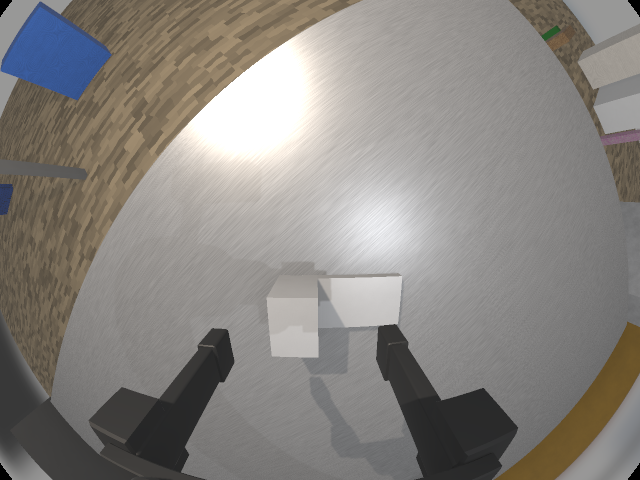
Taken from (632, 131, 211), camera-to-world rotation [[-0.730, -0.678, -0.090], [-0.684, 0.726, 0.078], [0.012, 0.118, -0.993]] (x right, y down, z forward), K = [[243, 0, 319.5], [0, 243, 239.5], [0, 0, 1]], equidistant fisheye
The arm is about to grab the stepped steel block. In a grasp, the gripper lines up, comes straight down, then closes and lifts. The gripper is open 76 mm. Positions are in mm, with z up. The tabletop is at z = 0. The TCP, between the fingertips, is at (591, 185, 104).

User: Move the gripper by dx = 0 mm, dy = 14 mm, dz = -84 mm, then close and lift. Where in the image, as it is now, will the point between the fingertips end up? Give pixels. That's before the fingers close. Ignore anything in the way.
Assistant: (297, 305)

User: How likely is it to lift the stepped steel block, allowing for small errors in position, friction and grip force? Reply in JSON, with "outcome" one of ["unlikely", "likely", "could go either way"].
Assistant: {"outcome": "likely"}
